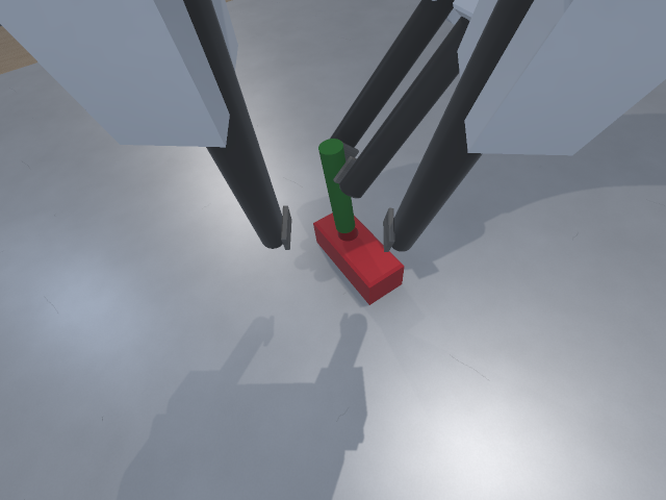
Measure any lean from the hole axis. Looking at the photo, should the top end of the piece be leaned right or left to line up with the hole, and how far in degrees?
Right, 4°

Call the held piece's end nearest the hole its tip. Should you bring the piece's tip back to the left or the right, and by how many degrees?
The left, 4°

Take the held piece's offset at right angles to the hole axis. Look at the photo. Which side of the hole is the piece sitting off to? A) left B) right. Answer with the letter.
A

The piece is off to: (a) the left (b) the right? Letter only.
a
